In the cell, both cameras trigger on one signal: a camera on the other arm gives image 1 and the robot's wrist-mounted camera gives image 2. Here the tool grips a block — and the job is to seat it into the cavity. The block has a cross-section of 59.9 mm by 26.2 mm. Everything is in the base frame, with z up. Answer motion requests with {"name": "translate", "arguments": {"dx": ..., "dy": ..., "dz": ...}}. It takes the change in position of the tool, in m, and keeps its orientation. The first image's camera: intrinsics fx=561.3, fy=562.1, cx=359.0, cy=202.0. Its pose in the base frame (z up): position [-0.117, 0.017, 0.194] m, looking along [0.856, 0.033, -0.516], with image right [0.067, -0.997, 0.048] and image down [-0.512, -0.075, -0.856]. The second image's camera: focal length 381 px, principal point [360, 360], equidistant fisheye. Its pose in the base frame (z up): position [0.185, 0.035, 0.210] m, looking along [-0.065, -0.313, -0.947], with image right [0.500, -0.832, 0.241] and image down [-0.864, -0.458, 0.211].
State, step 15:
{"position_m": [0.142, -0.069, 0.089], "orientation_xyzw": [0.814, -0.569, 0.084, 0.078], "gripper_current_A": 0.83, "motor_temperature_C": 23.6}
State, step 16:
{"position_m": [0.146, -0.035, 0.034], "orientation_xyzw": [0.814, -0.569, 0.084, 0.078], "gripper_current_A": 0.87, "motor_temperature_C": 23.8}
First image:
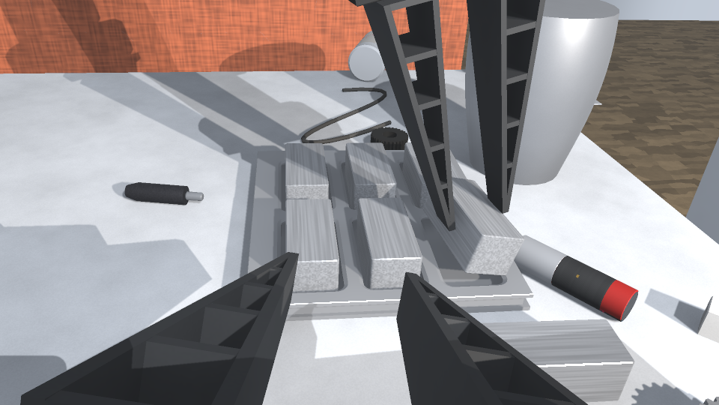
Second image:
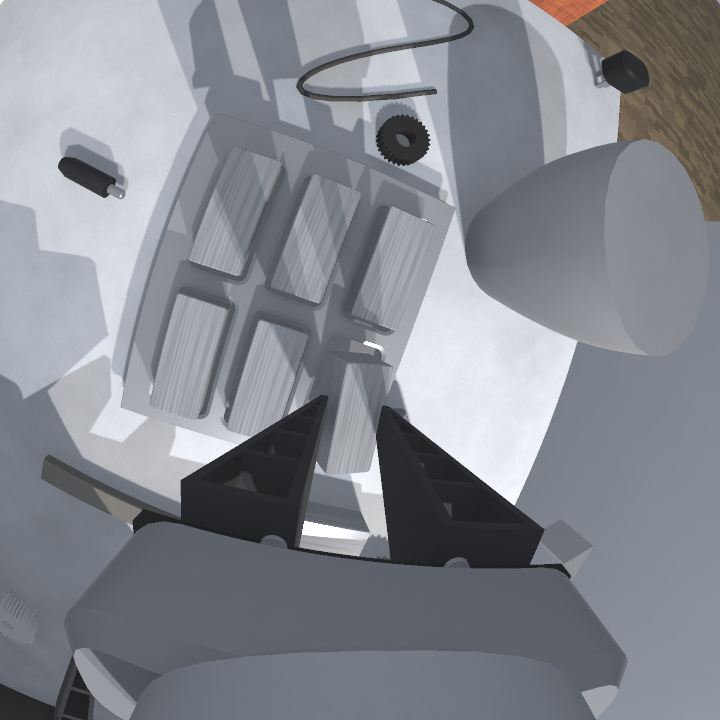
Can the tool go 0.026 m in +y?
{"name": "translate", "arguments": {"dx": 0.000, "dy": 0.026, "dz": 0.000}}
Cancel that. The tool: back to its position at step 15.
{"name": "translate", "arguments": {"dx": -0.004, "dy": -0.034, "dz": 0.055}}
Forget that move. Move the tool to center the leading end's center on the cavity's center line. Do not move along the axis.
{"name": "translate", "arguments": {"dx": 0.002, "dy": 0.001, "dz": 0.000}}
